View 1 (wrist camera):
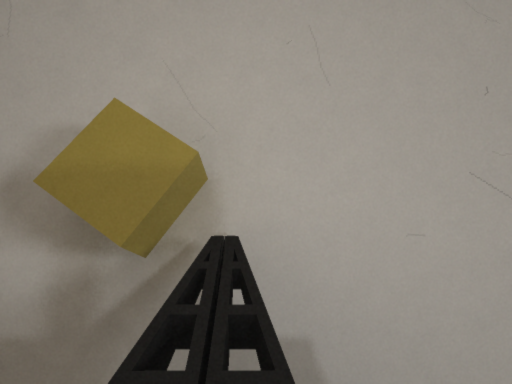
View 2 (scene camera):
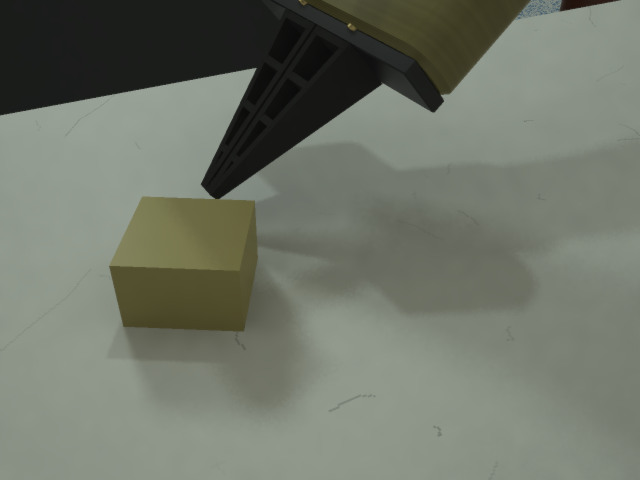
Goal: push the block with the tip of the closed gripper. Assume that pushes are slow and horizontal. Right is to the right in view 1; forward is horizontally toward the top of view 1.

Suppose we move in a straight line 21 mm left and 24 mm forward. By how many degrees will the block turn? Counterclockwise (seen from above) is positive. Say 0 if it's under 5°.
14

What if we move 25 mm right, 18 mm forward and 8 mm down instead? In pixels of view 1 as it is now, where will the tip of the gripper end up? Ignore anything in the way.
(291, 199)

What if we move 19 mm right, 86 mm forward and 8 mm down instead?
(272, 59)
